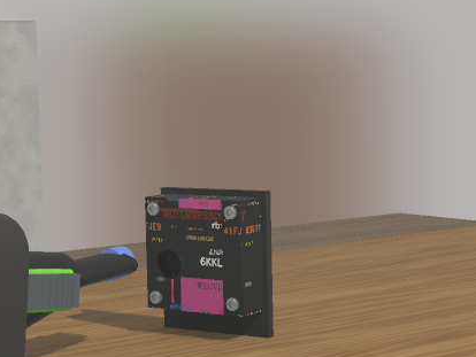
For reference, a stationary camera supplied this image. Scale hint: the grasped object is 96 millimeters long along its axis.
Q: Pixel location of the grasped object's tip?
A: [122, 261]

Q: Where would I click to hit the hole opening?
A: [168, 264]

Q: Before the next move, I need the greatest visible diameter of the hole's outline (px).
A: 31 px

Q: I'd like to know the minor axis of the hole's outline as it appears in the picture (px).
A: 24 px

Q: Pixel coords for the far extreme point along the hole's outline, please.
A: [156, 267]

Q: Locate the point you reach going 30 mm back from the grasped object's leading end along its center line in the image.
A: [87, 270]

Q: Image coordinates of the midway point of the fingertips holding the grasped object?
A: [18, 287]

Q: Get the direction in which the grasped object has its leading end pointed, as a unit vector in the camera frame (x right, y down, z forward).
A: [0.40, -0.08, 0.91]

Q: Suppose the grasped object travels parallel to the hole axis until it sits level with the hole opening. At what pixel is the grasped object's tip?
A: [157, 254]

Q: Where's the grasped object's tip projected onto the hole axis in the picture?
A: [133, 272]

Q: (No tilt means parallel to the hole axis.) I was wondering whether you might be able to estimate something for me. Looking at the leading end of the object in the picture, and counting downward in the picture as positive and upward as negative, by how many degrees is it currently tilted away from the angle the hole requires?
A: -1.6°

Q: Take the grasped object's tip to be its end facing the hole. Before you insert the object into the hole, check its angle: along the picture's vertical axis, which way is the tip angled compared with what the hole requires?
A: Up

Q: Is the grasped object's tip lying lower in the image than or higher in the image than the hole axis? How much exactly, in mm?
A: Higher, 5.9 mm

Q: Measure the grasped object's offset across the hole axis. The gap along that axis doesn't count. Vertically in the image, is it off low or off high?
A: High

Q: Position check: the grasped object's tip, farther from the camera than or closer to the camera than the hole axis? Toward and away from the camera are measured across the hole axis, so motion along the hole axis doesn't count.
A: Farther

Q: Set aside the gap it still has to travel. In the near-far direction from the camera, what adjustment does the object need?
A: Move it nearer the camera.

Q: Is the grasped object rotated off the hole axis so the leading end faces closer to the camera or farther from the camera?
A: Farther
